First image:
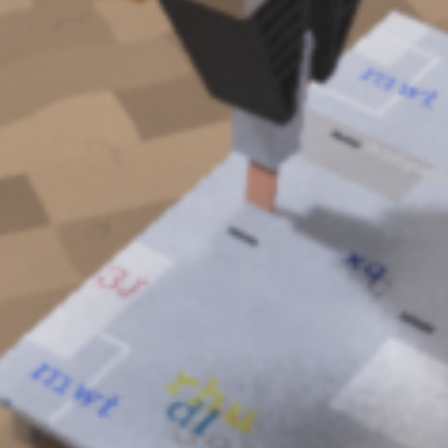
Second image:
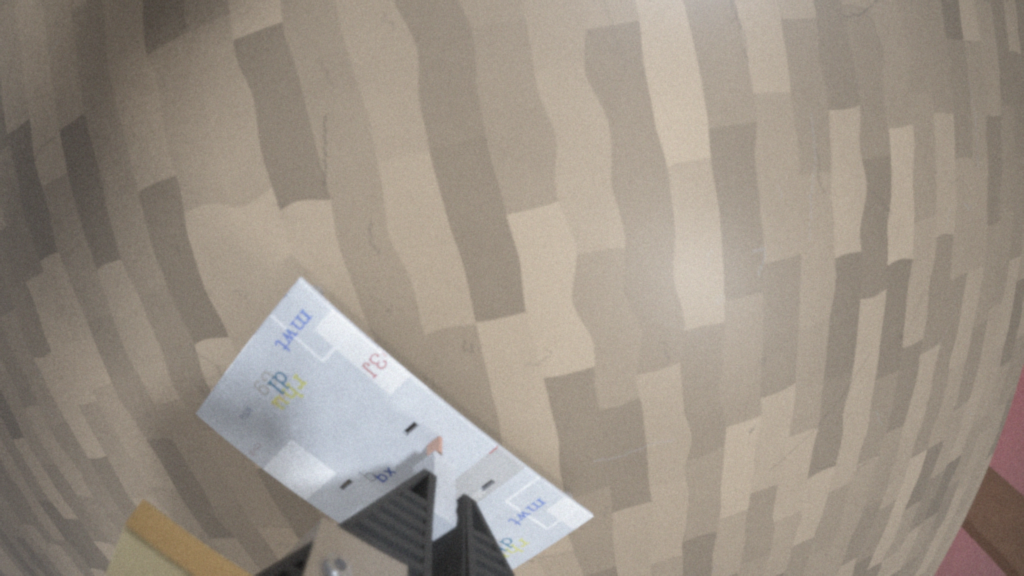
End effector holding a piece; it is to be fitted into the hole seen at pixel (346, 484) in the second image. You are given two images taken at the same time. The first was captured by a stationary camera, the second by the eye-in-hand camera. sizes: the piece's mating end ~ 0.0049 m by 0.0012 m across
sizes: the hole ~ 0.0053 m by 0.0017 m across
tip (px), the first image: [259, 204]
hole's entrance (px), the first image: [417, 322]
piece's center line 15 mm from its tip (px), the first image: [267, 126]
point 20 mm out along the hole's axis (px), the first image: [431, 218]
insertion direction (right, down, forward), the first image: [-0.02, 0.81, 0.58]
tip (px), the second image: [434, 441]
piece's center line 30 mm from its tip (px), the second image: [433, 520]
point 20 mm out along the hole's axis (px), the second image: [332, 531]
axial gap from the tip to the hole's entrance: 0.2 mm
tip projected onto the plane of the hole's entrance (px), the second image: [434, 440]
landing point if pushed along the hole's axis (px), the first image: [259, 205]

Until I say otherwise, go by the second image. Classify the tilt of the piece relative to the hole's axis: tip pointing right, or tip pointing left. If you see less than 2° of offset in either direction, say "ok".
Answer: left

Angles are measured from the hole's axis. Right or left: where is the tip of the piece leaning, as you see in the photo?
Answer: left

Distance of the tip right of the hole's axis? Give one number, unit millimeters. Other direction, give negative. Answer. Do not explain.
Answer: 22.6

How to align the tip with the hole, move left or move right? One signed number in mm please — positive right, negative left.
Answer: -22.6

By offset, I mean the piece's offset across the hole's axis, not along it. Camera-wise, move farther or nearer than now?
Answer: Farther

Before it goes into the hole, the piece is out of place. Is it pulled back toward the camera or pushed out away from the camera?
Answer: Pulled back
